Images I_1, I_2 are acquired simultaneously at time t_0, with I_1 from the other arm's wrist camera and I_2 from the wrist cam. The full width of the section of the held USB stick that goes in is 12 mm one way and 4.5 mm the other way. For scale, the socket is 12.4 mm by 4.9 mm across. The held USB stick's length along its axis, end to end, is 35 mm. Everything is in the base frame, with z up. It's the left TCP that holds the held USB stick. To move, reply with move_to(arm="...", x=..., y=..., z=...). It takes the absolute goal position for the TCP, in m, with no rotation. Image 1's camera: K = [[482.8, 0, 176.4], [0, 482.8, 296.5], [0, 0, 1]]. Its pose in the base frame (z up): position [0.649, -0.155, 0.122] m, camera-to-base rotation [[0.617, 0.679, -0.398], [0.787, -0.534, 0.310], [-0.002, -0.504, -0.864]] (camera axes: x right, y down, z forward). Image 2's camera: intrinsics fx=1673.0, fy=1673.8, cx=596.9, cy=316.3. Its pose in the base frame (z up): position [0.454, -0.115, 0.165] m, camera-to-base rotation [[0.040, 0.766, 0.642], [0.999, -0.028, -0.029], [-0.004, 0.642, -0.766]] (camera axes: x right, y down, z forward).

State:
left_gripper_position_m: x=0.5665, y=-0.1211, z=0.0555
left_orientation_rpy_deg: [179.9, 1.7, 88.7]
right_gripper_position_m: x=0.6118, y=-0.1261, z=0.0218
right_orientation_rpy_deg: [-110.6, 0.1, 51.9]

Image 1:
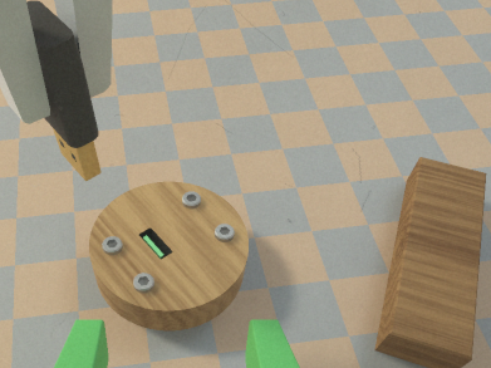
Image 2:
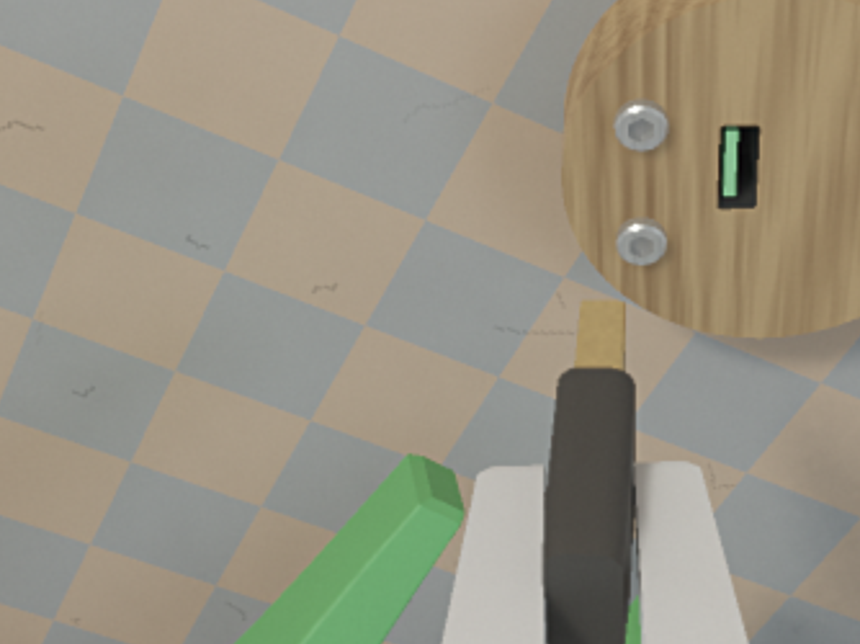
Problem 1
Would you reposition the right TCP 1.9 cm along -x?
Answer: move_to(arm="right", x=0.5928, y=-0.1261, z=0.0218)
